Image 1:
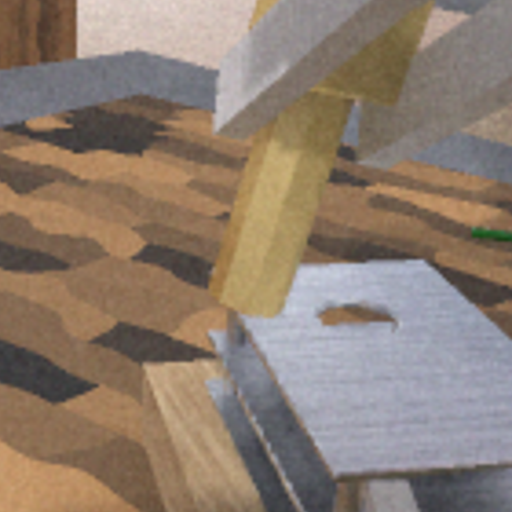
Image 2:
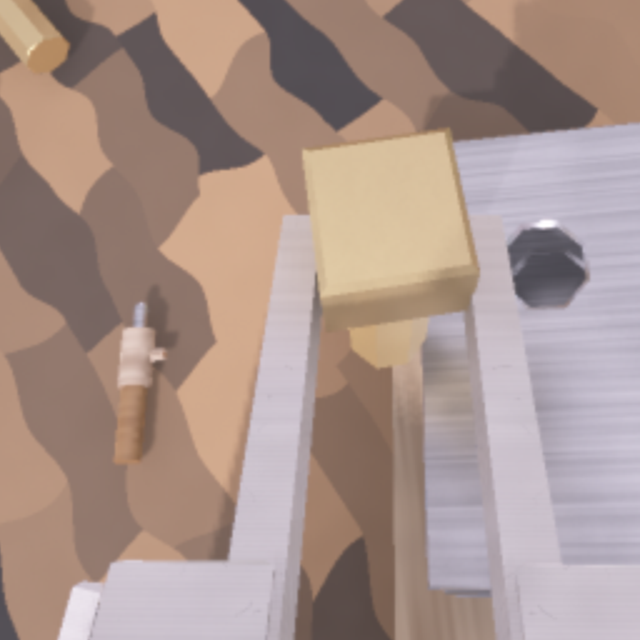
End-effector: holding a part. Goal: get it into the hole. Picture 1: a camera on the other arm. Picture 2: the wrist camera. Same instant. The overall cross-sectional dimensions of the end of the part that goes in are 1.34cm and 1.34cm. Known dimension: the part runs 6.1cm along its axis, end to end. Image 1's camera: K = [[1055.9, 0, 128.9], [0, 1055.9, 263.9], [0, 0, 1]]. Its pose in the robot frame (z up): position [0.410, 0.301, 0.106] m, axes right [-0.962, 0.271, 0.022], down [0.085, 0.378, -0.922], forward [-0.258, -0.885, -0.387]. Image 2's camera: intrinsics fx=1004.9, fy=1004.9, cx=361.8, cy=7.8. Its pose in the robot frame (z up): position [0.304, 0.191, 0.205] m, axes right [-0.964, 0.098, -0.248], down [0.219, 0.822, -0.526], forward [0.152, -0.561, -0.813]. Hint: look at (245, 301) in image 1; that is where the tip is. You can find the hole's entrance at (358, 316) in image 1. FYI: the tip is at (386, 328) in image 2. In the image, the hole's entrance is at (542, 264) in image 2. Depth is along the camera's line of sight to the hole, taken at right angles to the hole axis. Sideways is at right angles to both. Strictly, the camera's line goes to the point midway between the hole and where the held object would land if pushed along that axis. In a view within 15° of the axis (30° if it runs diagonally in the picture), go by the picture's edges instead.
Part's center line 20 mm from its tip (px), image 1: (277, 200)
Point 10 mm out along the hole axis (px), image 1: (363, 271)
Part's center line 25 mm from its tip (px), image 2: (387, 287)
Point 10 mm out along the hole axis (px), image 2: (537, 247)
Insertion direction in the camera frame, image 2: [0.25, 0.53, 0.81]
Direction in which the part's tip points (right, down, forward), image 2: [0.02, 0.53, 0.85]
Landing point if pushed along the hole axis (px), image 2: (400, 344)
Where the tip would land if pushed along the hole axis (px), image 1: (241, 354)
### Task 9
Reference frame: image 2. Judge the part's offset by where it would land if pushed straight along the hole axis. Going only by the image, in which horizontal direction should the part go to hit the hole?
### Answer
Rightward
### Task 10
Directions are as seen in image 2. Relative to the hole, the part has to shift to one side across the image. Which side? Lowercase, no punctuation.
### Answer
right
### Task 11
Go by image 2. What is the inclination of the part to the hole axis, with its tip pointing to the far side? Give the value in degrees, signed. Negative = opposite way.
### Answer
+7
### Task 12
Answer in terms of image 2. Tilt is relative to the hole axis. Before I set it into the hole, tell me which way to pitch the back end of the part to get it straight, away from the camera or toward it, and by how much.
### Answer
Away from the camera by 7°
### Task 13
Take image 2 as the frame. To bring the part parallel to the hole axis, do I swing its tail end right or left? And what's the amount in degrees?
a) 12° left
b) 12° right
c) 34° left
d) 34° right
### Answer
a
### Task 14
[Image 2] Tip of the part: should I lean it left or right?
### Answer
Right.
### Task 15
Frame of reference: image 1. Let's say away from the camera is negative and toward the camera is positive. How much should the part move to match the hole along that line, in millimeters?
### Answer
-22.3 mm
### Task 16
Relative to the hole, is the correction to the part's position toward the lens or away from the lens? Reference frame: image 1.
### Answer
Away from the lens
